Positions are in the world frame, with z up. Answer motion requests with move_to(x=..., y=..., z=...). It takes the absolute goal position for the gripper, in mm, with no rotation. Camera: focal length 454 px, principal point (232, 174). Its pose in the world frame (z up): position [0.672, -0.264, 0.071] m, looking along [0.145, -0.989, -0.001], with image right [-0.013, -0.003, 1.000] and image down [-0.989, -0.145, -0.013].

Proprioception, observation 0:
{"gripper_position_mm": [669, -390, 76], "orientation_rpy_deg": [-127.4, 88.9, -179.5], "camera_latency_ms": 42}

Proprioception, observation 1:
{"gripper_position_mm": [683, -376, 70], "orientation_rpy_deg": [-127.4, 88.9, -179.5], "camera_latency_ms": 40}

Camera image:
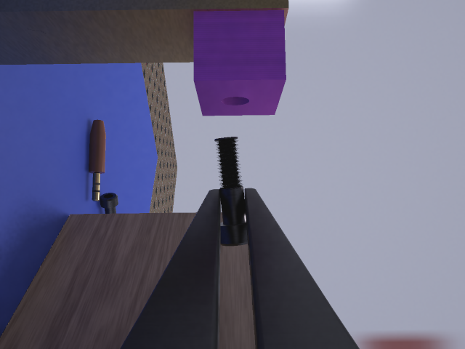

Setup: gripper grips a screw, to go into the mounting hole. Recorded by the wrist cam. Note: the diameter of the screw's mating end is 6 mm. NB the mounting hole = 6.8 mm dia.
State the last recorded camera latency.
40 ms
